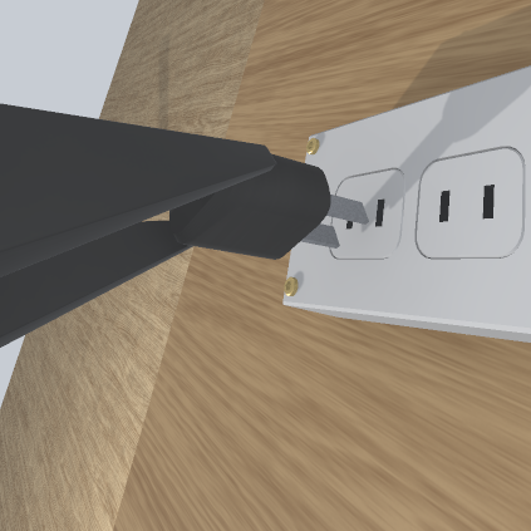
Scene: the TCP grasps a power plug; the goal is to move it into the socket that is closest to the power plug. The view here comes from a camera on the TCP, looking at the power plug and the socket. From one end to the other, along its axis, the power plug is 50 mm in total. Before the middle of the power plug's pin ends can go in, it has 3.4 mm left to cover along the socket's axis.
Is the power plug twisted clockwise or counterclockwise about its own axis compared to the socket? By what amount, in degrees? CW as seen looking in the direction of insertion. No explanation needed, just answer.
30° counterclockwise

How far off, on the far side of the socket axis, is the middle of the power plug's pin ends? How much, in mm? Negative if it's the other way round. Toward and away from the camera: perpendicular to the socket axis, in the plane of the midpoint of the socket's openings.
0.5

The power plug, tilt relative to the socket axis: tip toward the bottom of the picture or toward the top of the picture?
Up

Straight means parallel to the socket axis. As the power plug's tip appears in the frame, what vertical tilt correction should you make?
Tip tilted down

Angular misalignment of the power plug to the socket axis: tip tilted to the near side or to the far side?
Far side

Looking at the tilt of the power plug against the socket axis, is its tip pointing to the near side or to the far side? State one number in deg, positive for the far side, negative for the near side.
6

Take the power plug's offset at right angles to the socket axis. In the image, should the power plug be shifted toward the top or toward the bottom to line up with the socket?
Toward the top

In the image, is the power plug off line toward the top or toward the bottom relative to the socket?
Toward the bottom
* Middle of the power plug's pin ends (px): (350, 225)
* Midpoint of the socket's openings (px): (364, 214)
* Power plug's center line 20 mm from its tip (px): (294, 213)
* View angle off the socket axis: 52°
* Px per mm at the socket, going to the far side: 2.2
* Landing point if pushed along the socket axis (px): (359, 228)
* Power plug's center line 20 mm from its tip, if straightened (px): (291, 207)
